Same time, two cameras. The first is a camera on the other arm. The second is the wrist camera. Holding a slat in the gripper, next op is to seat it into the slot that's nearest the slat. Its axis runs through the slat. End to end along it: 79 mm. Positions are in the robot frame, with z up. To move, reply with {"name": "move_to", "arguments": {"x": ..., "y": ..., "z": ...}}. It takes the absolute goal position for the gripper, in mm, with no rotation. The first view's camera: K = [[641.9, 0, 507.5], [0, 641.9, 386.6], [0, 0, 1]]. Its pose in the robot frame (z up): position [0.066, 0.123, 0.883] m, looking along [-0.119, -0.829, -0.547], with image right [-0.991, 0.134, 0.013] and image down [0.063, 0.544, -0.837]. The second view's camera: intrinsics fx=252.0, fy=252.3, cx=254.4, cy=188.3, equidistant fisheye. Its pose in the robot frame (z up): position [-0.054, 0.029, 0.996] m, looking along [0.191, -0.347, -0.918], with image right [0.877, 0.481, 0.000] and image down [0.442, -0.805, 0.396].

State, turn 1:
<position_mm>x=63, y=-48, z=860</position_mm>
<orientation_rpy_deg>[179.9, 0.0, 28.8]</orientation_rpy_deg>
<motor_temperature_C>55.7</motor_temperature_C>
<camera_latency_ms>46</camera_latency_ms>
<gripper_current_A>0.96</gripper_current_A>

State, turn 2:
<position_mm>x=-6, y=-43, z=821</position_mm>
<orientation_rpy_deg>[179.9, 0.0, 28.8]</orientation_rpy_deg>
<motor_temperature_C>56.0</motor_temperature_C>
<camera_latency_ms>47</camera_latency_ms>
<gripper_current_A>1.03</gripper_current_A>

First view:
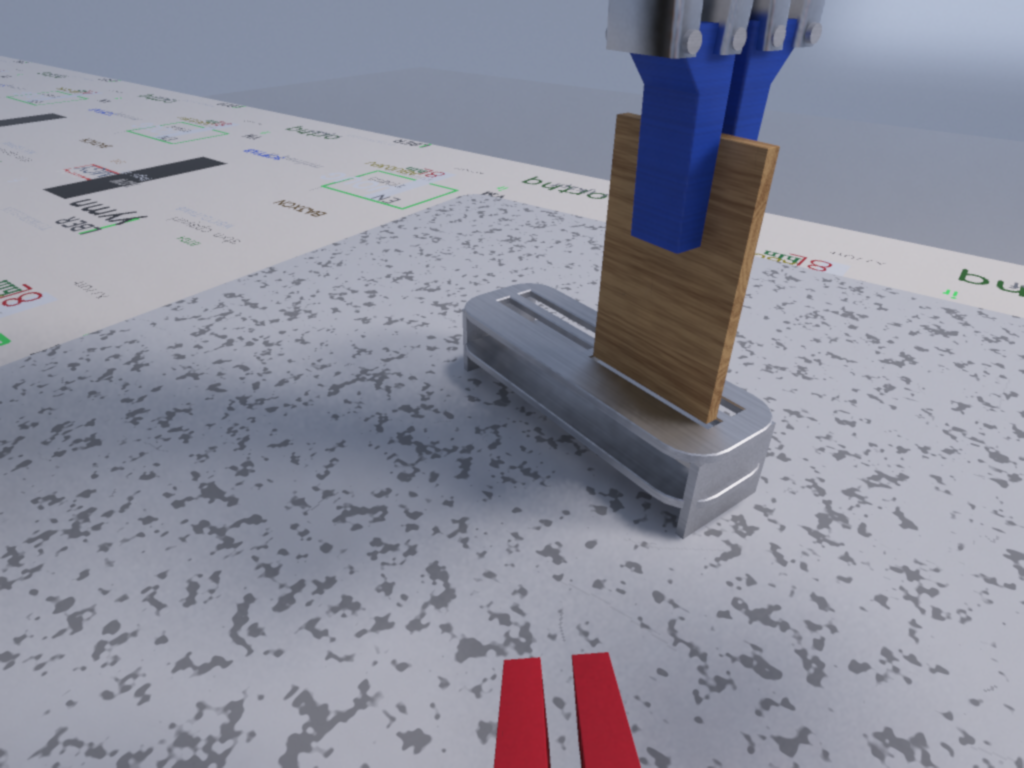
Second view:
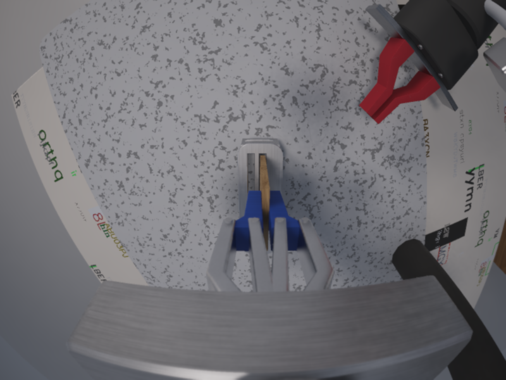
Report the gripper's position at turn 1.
x=63, y=-48, z=860

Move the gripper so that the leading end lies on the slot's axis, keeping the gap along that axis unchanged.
{"name": "move_to", "arguments": {"x": -6, "y": -43, "z": 821}}

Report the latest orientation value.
[179.9, 0.0, 28.8]
